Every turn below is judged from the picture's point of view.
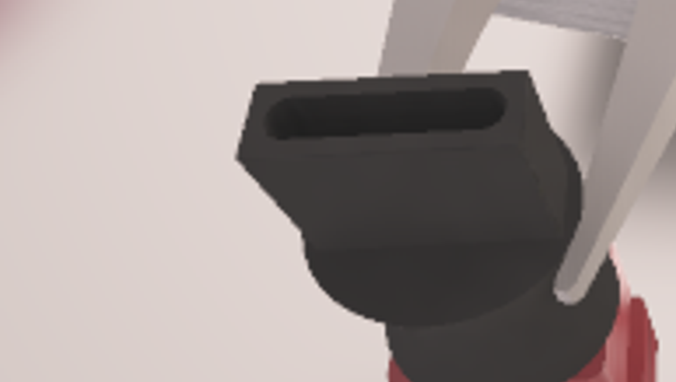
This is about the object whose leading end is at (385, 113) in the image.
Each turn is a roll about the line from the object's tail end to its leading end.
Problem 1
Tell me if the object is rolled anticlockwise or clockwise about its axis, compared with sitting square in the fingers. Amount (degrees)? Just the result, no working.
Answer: Anticlockwise, 14.1 degrees

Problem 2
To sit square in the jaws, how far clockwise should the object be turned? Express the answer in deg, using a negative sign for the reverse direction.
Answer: 14.1
